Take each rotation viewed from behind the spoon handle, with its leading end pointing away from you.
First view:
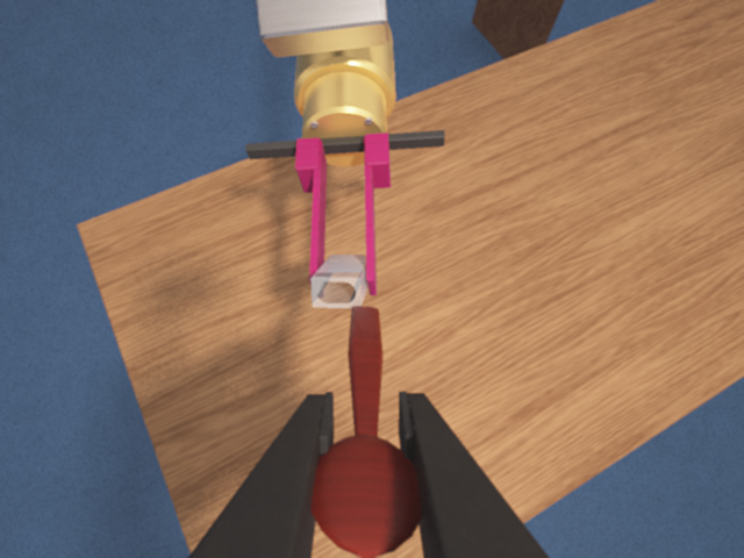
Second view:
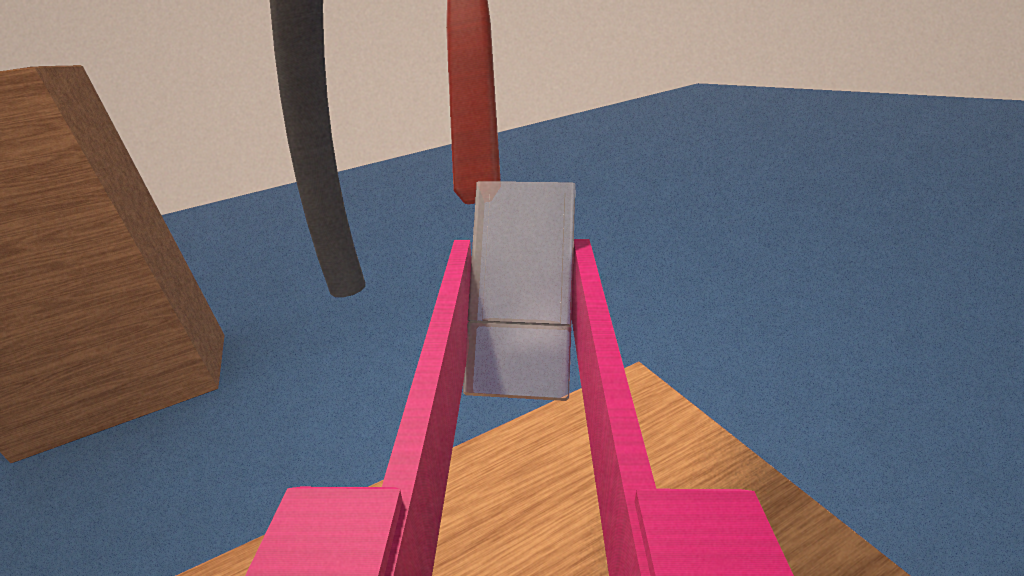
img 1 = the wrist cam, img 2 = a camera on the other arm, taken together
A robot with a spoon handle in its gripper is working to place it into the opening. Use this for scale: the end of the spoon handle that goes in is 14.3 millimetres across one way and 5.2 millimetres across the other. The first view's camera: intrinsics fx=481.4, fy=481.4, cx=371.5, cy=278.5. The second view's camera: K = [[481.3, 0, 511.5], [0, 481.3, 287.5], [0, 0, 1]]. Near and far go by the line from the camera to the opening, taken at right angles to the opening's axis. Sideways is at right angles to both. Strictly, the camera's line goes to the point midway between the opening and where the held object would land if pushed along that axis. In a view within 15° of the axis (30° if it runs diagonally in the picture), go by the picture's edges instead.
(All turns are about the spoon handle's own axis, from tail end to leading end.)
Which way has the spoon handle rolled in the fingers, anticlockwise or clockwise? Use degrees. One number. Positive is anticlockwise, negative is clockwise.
-6
